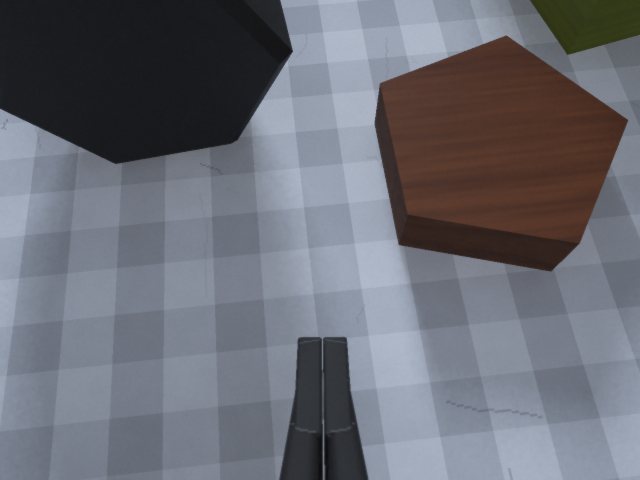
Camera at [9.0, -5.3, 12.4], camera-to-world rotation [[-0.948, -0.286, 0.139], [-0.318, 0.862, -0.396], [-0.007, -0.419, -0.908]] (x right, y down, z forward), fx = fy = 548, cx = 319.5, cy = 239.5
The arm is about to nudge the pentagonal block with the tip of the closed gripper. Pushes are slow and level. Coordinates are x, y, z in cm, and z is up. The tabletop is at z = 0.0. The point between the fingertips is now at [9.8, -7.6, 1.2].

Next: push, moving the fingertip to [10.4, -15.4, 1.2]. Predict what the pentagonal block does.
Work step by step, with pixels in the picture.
The push goes from [322, 359] to [394, 69].
In the picture, it goes mostly up.
The center of mass is at [489, 153]. Projected to the push's height, it's at [494, 144].
The push's line passes left of the center of mass.
Pushing up, left of the center of mass, turns it clockwise.
Answer: It slides, and turns clockwise by about 15° (seen from above).

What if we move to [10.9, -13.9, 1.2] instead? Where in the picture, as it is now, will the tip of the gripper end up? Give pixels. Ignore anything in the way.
[359, 108]

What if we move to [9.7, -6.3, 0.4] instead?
[307, 427]

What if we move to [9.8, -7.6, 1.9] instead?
[323, 349]

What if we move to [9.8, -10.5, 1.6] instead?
[365, 226]
